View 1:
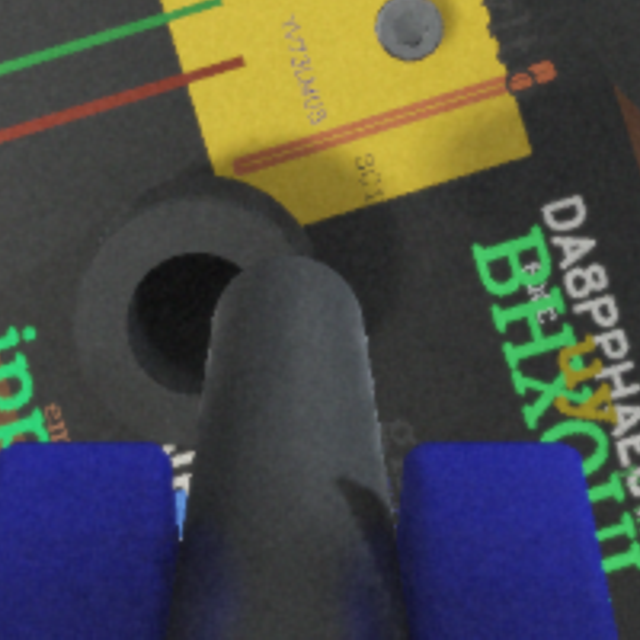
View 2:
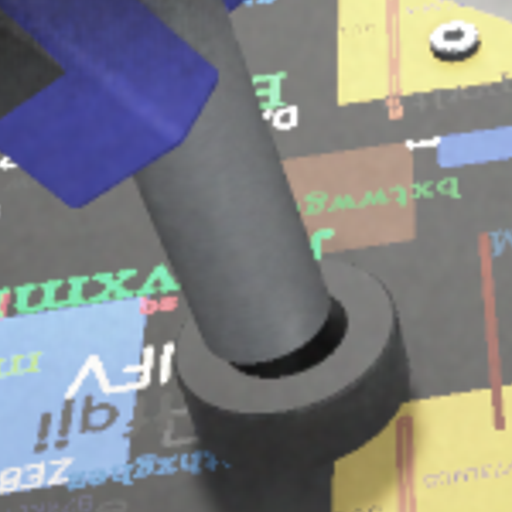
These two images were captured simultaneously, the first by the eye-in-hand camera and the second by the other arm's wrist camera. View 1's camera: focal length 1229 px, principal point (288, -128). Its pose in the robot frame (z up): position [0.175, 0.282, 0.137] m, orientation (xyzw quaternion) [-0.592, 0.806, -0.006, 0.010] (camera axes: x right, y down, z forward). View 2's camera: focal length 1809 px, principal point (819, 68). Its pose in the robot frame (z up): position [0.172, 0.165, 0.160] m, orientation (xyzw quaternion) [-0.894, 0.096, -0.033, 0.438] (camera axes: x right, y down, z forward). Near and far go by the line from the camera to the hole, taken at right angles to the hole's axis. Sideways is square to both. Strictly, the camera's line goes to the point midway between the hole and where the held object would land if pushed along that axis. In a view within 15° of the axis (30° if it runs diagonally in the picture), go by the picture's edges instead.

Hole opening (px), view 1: (197, 323)
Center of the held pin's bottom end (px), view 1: (288, 329)
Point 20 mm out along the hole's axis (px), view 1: (174, 421)
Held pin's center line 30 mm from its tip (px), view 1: (288, 559)
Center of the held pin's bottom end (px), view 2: (266, 315)
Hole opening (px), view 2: (285, 332)
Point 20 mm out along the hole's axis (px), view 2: (241, 183)
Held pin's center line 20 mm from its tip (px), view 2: (202, 154)
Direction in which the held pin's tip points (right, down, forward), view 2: [0.09, 0.78, 0.61]
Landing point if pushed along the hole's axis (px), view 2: (290, 394)
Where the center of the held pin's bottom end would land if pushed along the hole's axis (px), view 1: (289, 286)

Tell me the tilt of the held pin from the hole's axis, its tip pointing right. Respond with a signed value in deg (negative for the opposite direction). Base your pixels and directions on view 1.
-1

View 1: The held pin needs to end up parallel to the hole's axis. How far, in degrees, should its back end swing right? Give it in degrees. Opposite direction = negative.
-1

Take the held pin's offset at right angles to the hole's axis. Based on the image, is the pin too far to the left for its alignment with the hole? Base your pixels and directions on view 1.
No

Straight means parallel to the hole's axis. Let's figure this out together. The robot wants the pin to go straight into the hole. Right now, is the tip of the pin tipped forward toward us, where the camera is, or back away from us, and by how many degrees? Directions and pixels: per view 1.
Forward toward us, 4 degrees.

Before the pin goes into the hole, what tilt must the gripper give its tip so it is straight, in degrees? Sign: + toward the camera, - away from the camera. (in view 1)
-4°

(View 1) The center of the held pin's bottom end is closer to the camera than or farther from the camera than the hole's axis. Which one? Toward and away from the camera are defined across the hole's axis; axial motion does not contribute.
Closer
